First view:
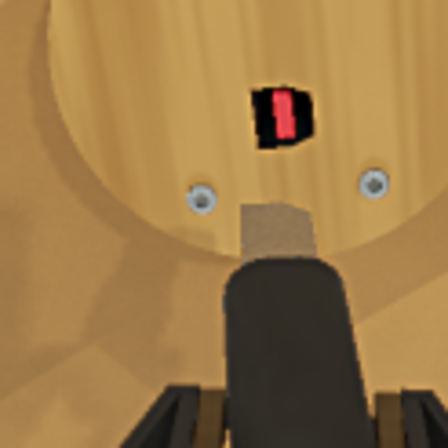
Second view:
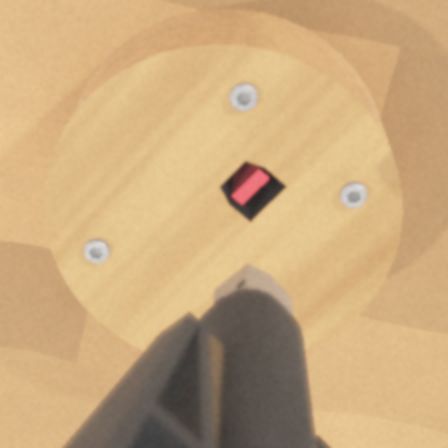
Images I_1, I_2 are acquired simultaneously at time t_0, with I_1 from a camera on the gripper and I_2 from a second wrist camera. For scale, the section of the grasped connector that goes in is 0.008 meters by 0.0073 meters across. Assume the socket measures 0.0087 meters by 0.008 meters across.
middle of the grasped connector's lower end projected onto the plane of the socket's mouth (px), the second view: (251, 190)
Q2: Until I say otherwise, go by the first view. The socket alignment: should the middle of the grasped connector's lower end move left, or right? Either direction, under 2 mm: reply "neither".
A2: neither
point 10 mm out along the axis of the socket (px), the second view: (250, 216)
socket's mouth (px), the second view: (250, 189)
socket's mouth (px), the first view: (283, 117)
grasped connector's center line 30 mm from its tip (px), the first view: (299, 430)
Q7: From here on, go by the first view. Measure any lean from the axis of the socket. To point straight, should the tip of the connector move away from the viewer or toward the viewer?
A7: away
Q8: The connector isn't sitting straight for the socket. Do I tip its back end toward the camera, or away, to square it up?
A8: Toward
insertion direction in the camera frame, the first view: [0.03, -0.49, 0.87]
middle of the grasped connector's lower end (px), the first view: (275, 233)
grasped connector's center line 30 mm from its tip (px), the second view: (248, 416)
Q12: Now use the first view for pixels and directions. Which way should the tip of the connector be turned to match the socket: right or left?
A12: Right
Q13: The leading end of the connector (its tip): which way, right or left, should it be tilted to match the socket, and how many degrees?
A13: Right, 6°
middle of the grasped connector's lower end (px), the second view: (249, 295)
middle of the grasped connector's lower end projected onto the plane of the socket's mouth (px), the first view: (282, 117)
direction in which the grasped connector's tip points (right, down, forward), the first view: [-0.06, -0.57, 0.82]
